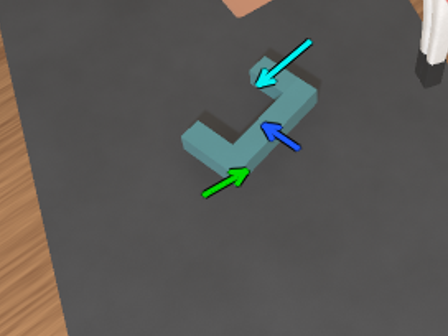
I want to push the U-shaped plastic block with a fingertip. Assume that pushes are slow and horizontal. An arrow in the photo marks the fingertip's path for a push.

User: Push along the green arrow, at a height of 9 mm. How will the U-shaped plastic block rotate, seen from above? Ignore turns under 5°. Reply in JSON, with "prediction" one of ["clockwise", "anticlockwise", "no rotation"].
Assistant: {"prediction": "anticlockwise"}
